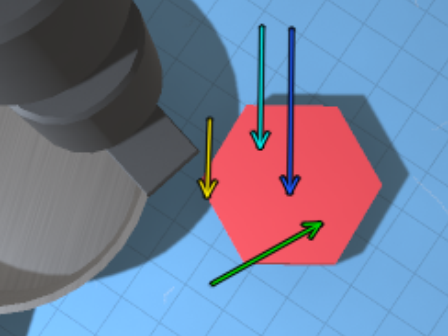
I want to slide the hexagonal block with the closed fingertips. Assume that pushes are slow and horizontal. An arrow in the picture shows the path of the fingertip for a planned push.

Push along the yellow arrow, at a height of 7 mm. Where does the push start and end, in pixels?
From (209, 119) to (207, 196)

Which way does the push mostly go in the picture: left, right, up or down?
down

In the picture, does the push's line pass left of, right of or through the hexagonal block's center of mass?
Left of it

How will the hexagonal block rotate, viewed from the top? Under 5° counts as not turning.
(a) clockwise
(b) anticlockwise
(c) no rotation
b
